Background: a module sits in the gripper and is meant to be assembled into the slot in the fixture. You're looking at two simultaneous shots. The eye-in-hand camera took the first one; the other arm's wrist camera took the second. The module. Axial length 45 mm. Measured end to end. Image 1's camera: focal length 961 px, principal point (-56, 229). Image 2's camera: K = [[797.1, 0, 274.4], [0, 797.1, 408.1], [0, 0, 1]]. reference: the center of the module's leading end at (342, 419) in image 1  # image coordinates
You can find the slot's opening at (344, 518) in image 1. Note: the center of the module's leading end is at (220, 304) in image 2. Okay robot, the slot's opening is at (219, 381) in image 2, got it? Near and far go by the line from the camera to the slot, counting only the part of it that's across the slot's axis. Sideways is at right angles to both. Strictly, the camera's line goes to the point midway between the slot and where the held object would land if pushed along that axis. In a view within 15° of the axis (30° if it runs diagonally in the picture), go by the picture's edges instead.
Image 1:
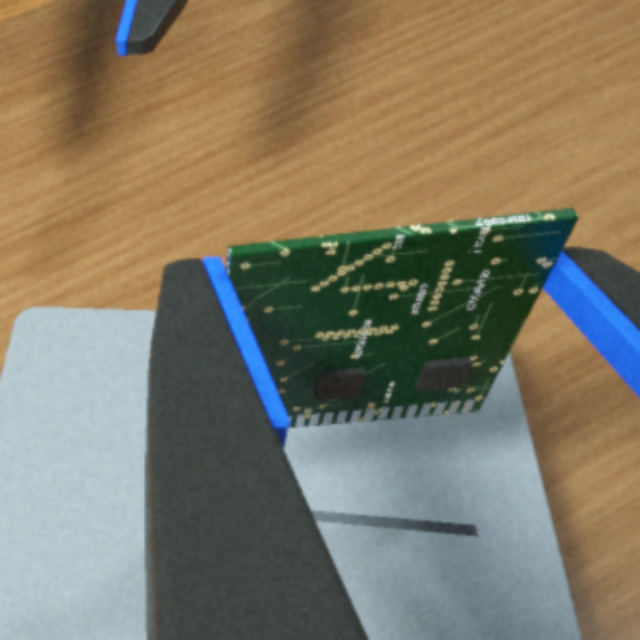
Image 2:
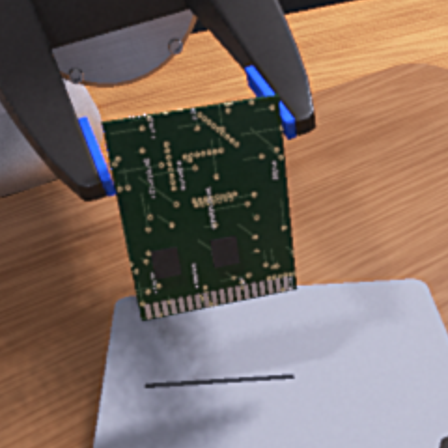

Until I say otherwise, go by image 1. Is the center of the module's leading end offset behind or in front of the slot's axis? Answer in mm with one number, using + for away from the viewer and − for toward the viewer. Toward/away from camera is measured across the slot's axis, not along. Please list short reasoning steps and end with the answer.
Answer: Image 1: bottom at (342, 419), slot at (344, 518)
Image 2: bottom at (220, 304), slot at (219, 381)
Let g be the gap along the axis, d the offset away from image 1's camera, and s the offset to the right in image 1
s ≈ -2.0 mm
In image 1 it looks 14.4 mm out along the axis: 0.56 g + 0.83 d + 0.01 s = 14.4
In image 2 it looks 18.5 mm out along the axis: 0.79 g - 0.6 d + 0.11 s = 18.5
Solving: g = 24.4 mm, d = 0.9 mm
Answer: 0.9
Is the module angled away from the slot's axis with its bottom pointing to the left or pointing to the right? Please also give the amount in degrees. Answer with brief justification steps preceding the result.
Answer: Bottom at (342, 419)
30 mm back along its center line: (376, 306)
If it were straight, that would be at (357, 276)
The difference has a component of 22.1 px to the right
At about 8.39 px/mm, that's 22.1 / 8.39 = 2.6 mm
Its tail end leans asin(2.6 / 30) = 5° that way, so its bottom points to the left
Answer: 5° left
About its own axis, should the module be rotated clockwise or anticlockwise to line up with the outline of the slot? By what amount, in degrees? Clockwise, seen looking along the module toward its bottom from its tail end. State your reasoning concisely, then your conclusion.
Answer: Across its bottom, its midline runs from (213, 430) to (476, 407)
Matched to the slot, that would run from (211, 406) to (483, 433)
So it's rolled about 13° anticlockwise
Answer: 13° clockwise
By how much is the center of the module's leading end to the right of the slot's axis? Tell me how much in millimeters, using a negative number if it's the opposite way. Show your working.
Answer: Bottom at (342, 419), slot at (344, 518)
Gap along the axis ≈ 24.3 mm
Pushed straight in, it lands at (332, 510)
Its miss has a component of 12.8 px to the left
Scale that way ≈ 6.57 px/mm
Offset = 12.8 / 6.57 = 1.9 mm
Answer: -1.9
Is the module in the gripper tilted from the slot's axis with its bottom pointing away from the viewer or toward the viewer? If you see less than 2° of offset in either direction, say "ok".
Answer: away
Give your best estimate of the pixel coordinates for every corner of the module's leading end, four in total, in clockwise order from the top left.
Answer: (212, 426), (474, 402), (478, 412), (214, 435)
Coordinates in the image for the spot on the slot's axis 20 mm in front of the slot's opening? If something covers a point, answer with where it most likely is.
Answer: (353, 444)
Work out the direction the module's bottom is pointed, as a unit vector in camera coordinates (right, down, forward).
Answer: [0.17, 0.63, 0.76]
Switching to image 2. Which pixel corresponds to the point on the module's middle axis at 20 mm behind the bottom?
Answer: (208, 223)
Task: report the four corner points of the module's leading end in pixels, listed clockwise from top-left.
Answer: (141, 319), (295, 287), (297, 289), (142, 321)
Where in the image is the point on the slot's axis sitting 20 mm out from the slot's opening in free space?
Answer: (214, 317)
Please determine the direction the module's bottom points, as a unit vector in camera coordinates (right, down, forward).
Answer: [0.10, 0.86, 0.50]
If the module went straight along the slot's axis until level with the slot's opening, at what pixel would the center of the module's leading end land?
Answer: (226, 383)
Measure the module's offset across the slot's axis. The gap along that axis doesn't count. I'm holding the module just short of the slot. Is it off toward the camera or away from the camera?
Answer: It's off toward the camera.
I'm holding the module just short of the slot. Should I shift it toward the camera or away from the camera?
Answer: I should shift it away from the camera.
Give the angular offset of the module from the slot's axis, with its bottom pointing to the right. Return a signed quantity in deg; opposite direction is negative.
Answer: 3
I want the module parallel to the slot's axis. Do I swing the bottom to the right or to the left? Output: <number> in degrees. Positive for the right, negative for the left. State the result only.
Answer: -3
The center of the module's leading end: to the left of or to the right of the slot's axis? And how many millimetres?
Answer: 1.7 mm right
